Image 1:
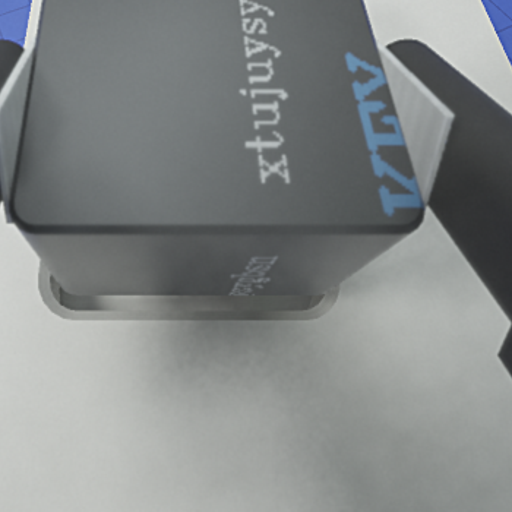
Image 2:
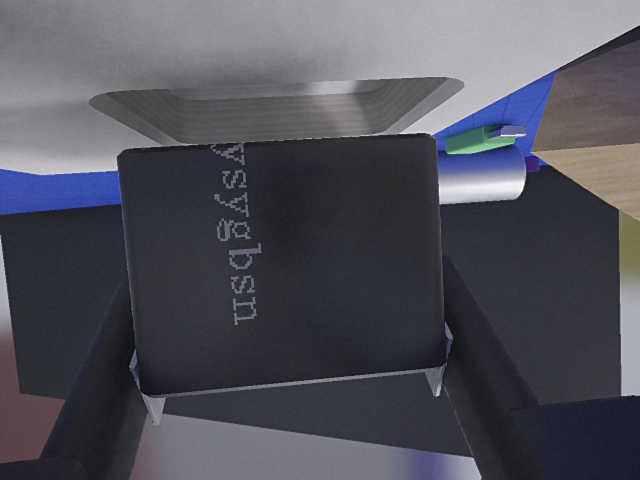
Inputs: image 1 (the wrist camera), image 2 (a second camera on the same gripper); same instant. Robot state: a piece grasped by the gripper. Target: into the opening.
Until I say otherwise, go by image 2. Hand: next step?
It's lined up and straight, so slide it straight in.
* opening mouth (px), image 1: [185, 172]
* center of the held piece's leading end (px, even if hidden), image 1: [191, 165]
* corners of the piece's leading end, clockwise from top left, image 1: [82, 67], [292, 67], [332, 290], [61, 290]
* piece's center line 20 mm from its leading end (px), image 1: [198, 118]
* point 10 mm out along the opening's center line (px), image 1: [187, 153]
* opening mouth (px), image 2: [283, 126]
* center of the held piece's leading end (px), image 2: [282, 160]
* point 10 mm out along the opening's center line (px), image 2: [287, 173]
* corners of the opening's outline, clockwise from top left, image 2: [88, 96], [464, 79], [381, 141], [183, 152]
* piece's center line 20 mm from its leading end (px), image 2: [288, 253]
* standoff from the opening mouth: 7 mm
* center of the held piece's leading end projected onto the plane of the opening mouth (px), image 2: [279, 125]
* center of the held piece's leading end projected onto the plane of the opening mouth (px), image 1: [189, 178]

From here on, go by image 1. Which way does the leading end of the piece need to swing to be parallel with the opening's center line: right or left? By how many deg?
0.1° right
